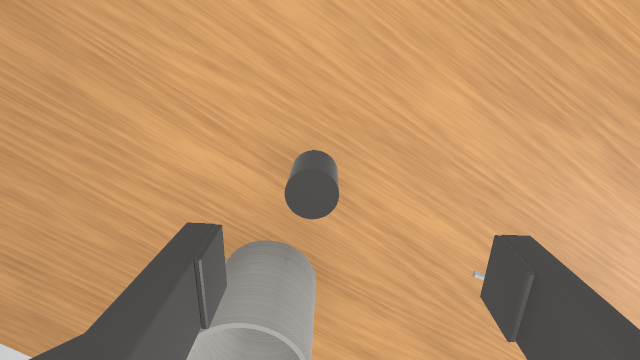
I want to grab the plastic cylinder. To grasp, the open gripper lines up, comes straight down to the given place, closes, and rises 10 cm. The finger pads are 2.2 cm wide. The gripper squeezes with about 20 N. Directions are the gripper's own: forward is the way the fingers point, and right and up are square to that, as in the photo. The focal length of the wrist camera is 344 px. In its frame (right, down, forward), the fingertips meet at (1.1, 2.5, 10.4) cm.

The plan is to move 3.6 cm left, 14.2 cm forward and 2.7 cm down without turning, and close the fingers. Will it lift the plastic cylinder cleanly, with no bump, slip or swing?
Yes

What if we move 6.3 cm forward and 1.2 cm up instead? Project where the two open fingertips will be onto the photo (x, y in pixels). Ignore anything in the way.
(261, 158) and (433, 164)

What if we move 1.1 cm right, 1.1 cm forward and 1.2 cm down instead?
(269, 270) and (498, 279)
